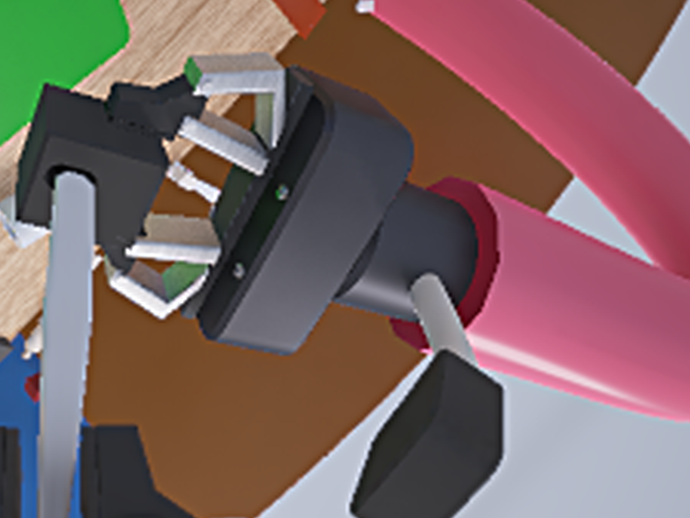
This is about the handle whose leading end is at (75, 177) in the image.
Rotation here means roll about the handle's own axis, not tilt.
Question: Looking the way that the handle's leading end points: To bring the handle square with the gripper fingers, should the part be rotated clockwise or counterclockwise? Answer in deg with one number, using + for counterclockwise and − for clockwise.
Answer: 18
